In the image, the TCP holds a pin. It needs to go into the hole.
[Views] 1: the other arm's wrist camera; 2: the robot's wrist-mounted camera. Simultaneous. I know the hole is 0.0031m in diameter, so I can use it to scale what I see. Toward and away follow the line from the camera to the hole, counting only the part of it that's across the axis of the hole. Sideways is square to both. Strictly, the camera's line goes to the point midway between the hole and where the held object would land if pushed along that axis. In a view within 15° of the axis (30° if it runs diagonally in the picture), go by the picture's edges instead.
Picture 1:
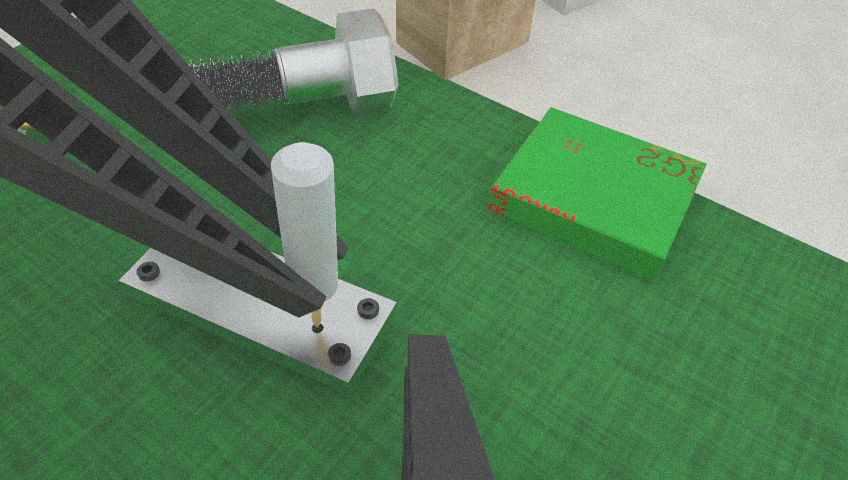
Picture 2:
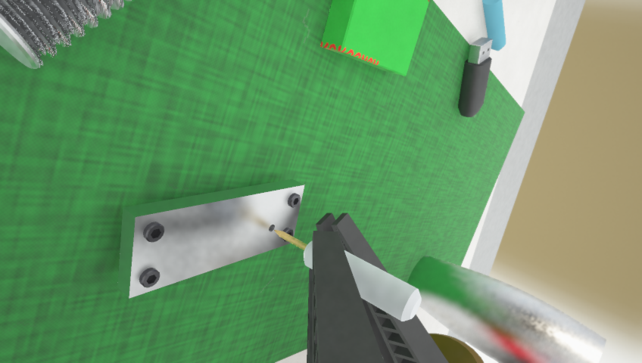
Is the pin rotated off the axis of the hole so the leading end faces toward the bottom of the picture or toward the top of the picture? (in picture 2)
Down
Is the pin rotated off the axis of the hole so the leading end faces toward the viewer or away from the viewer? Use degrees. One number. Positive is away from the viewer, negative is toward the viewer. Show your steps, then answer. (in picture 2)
Leading end at (274, 230)
50 mm back along its center line: (388, 293)
If it were straight, that would be at (383, 295)
The difference has a component of 3.2 px away from the viewer
At about 1.06 px/mm, that's 3.2 / 1.06 = 3.0 mm
Its rear end leans asin(3.0 / 50) = 3° that way, so its leading end points toward the viewer
Final answer: -3
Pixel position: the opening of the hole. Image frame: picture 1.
(317, 328)
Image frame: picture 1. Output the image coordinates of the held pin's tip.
(317, 327)
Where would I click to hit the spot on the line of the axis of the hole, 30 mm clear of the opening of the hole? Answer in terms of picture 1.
(303, 253)
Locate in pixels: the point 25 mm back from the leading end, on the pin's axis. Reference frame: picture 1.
(312, 269)
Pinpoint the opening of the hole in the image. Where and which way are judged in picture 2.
(271, 228)
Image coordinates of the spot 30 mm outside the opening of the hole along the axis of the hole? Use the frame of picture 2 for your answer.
(331, 264)
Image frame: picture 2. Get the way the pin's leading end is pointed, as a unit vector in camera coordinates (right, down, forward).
[-0.79, -0.35, 0.50]
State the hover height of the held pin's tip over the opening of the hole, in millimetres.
1.2 mm
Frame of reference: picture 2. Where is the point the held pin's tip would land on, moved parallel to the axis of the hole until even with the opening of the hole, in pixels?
(272, 228)
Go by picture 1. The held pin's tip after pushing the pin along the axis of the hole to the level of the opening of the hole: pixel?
(317, 329)
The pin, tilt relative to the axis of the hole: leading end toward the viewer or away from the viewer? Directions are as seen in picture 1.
Away
